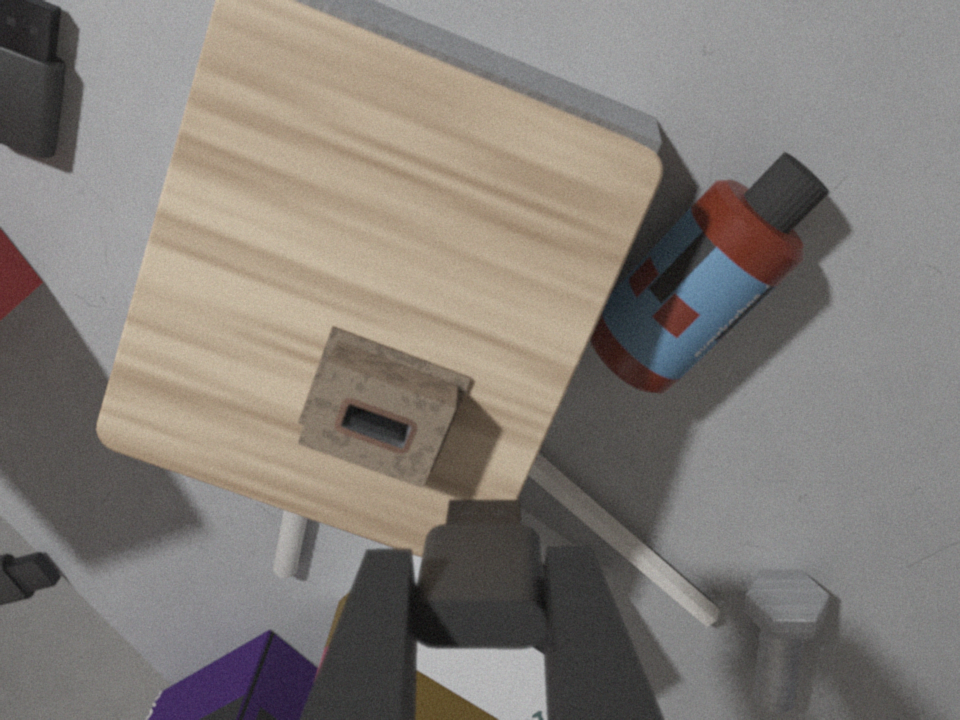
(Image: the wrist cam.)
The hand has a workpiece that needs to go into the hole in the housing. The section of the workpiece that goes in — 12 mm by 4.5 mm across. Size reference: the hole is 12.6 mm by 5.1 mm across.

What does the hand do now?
Swing the workpiece's tail end 3 deg farther from the camera, pivoting on its tip. Twist it 22 deg clockwise, as seen from its tail end. Move the workpiece 21.2 mm left and 3.5 mm closer to the camera. Then slide it straight in.
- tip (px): (484, 511)
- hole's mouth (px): (375, 426)
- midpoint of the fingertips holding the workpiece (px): (479, 575)
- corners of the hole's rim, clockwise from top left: (348, 403), (412, 426), (402, 449), (339, 426)
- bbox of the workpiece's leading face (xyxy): [448, 498, 520, 523]
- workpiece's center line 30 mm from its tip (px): (479, 604)
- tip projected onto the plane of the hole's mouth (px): (484, 458)
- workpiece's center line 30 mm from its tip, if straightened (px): (484, 615)
